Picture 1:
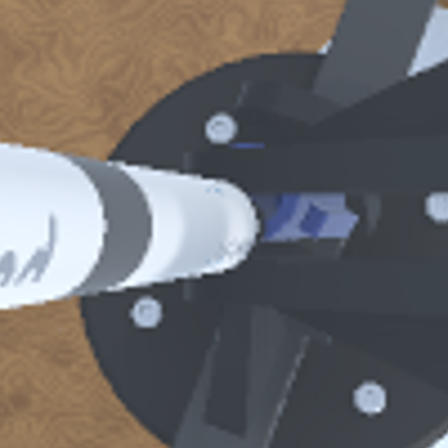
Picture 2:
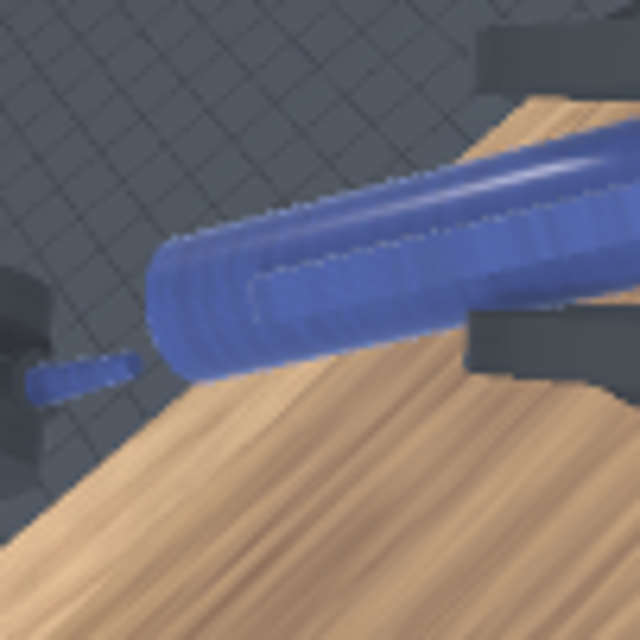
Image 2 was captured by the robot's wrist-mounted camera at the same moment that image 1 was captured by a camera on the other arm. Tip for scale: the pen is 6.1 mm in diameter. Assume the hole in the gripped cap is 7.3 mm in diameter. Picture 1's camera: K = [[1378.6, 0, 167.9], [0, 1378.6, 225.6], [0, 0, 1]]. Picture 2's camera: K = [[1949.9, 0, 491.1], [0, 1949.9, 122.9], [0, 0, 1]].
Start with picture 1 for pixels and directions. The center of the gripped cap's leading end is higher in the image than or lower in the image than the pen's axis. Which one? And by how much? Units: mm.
Higher, 3.7 mm
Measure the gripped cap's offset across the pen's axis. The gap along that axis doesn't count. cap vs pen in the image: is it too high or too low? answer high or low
high
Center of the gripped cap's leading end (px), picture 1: (249, 191)
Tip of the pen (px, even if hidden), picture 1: (254, 226)
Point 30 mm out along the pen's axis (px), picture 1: (291, 226)
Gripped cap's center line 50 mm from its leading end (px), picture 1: (306, 200)
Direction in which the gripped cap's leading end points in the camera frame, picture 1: [-0.22, 0.00, -0.98]
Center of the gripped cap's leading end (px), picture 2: (189, 310)
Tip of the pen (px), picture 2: (134, 364)
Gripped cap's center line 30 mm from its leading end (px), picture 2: (553, 223)
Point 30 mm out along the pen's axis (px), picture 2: (494, 282)
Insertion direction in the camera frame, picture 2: [-0.86, 0.23, 0.45]
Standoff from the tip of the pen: 3.9 mm
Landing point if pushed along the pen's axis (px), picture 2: (147, 320)
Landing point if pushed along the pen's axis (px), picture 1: (243, 191)
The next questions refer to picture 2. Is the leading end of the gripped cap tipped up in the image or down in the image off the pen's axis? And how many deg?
0°
